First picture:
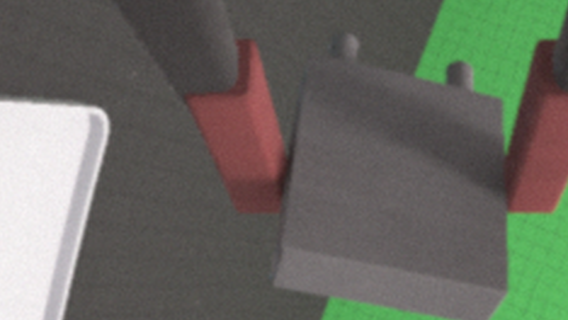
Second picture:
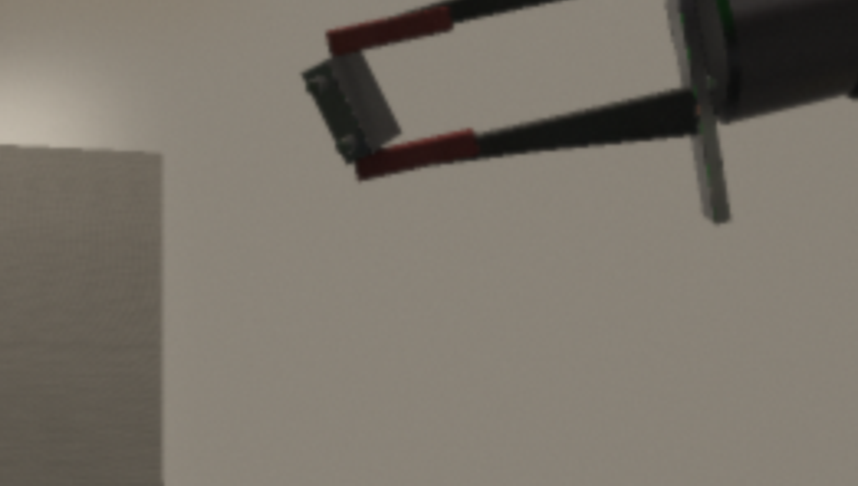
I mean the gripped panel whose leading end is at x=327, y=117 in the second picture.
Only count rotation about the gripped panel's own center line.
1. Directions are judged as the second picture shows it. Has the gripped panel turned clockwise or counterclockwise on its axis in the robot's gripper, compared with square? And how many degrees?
Counterclockwise, 16°
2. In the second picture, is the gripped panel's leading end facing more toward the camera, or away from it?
Toward
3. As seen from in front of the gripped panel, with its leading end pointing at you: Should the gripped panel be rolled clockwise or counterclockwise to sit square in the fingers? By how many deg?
Clockwise, 16°
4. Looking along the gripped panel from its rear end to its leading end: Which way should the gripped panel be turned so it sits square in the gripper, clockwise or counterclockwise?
Counterclockwise
